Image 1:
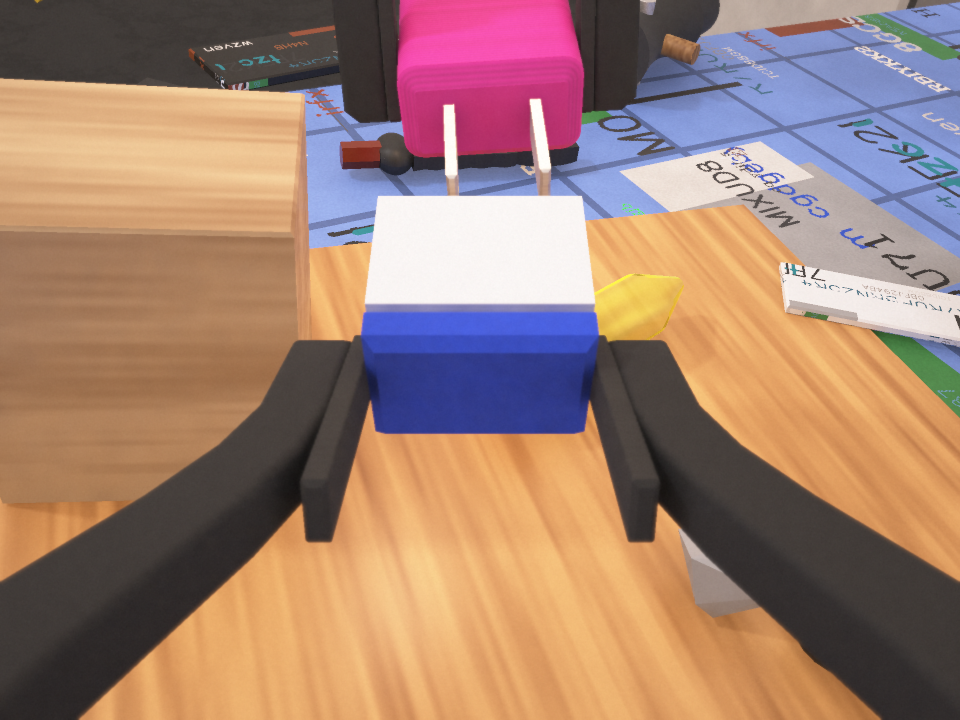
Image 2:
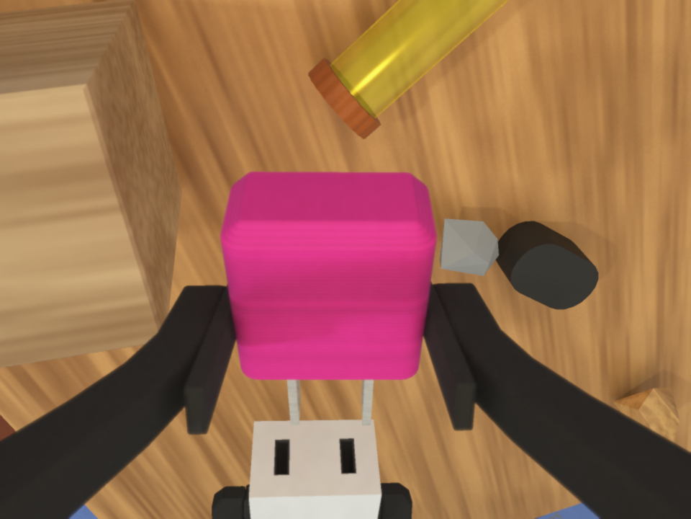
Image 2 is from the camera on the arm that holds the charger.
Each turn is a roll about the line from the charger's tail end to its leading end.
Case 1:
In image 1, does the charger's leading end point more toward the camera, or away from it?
Toward

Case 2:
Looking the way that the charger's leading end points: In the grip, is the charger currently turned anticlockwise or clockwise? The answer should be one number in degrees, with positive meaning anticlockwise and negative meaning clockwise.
-0.9
